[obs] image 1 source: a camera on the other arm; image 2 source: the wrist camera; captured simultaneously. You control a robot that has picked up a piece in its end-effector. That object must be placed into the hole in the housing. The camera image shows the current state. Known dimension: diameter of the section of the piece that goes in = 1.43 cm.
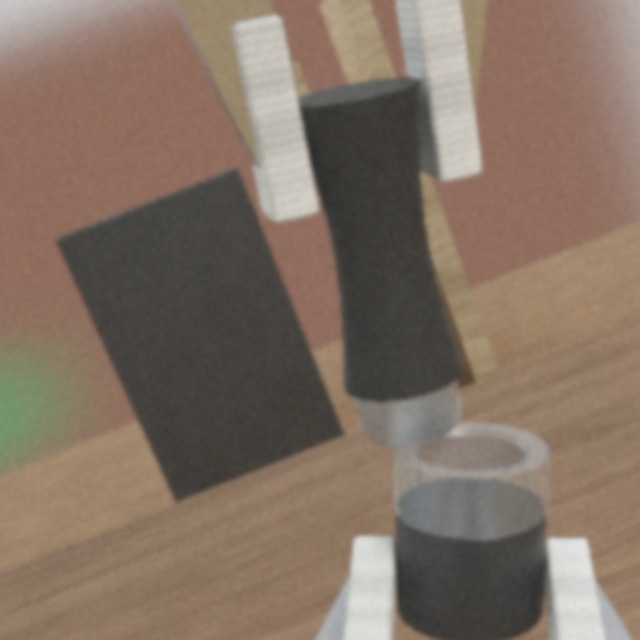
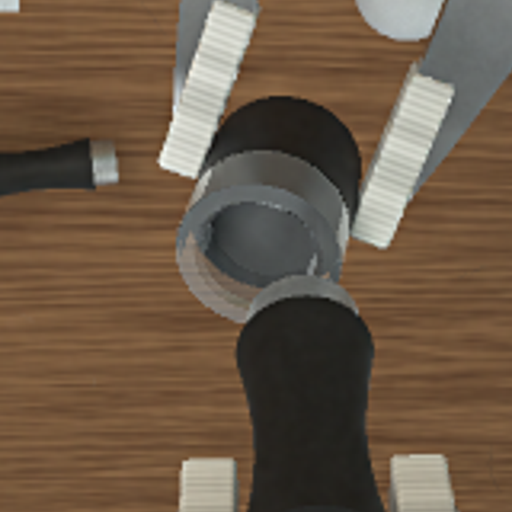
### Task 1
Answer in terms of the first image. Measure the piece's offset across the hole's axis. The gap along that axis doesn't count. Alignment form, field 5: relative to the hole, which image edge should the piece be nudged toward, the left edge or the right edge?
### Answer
Right edge
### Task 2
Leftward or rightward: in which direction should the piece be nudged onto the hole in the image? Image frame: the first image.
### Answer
Rightward
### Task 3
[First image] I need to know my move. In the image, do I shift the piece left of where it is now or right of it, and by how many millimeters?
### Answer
Right of it, 8.2 mm
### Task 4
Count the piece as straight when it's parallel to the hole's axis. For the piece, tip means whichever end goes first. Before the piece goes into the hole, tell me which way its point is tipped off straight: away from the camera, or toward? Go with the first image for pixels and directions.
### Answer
Away
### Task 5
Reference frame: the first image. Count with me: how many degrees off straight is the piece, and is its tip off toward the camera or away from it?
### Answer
5 degrees, away from the camera.
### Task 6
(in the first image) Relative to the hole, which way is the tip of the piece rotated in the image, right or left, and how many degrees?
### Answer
Right, 9 degrees
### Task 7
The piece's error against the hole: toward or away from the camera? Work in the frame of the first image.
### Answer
Away
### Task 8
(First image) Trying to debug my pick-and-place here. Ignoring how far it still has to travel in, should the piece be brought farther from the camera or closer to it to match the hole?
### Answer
Closer
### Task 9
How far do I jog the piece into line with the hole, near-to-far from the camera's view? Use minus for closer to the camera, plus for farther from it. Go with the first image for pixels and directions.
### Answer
-5.7 mm
